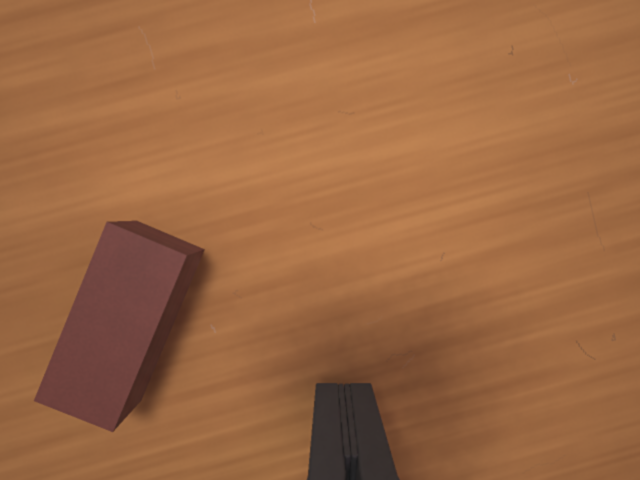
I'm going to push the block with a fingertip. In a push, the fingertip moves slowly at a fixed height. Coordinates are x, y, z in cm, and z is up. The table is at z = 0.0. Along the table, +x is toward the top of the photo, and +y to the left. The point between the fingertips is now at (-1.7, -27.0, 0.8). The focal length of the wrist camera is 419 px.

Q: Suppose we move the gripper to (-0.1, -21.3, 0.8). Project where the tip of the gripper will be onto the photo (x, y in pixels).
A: (128, 343)

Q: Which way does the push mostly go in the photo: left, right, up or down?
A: left

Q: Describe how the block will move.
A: It slides, and turns clockwise by about 30° (seen from above).
